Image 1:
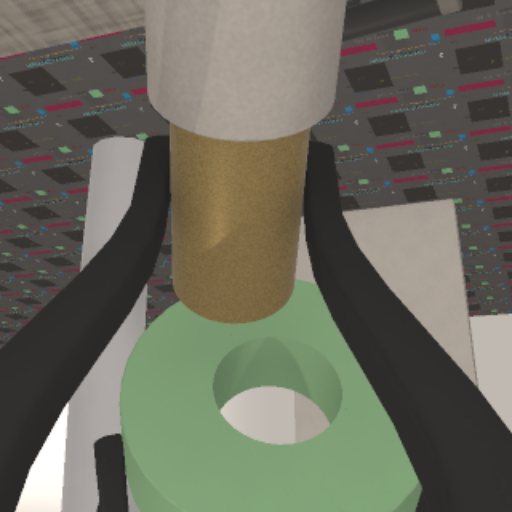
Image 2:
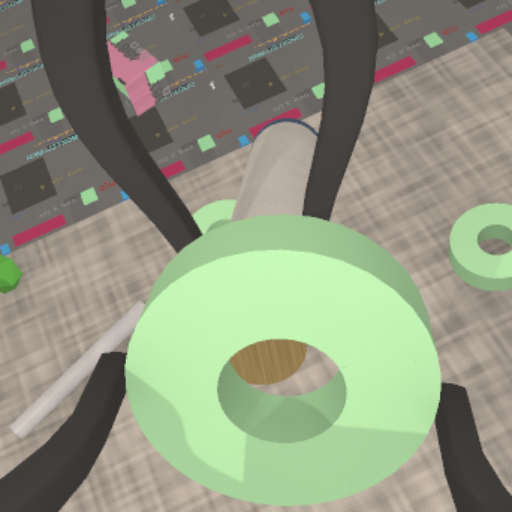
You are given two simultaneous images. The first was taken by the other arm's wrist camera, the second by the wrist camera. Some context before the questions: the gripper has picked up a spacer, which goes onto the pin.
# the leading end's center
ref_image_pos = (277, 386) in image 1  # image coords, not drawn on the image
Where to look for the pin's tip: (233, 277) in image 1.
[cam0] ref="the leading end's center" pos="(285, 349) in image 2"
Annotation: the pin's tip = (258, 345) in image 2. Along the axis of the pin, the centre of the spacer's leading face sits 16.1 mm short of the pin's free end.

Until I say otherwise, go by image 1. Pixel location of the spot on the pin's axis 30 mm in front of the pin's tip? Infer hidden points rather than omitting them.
(228, 394)

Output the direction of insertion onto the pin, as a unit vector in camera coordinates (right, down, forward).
[0.03, -0.84, -0.54]

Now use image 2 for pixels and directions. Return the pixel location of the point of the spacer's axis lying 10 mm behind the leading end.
(282, 381)

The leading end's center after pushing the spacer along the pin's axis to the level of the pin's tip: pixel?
(289, 305)

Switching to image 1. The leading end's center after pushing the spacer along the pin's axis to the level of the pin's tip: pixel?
(283, 319)

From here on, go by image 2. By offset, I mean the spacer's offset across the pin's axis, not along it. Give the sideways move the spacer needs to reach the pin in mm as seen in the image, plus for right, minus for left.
-5 mm

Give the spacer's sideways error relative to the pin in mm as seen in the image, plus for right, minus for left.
+5 mm

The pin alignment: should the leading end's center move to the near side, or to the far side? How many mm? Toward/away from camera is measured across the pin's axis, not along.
Far side, 11 mm

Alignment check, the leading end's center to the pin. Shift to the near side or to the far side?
Far side

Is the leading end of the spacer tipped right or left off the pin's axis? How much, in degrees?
0°
